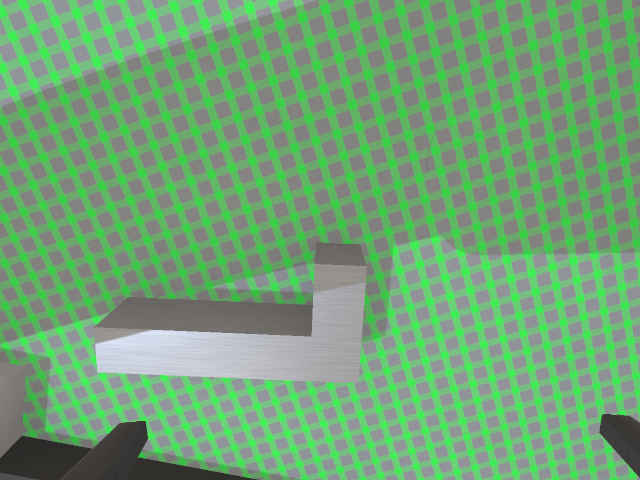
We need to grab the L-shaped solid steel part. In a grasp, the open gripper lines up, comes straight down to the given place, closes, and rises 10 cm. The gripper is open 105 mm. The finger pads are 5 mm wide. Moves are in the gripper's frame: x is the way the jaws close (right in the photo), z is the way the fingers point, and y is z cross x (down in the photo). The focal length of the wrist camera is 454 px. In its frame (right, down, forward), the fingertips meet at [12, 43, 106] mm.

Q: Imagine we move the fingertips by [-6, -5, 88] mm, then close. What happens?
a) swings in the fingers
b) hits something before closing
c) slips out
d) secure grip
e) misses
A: d
